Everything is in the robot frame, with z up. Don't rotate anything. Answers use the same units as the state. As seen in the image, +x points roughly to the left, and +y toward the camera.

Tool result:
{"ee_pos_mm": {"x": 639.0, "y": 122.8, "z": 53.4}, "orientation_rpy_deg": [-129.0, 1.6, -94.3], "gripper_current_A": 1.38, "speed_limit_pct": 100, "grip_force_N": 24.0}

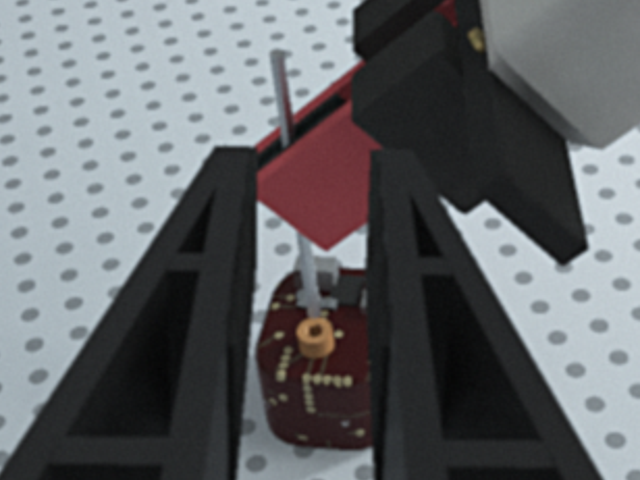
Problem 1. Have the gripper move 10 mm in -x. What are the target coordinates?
{"x": 629.0, "y": 122.8, "z": 53.4}

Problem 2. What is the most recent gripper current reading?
1.38 A
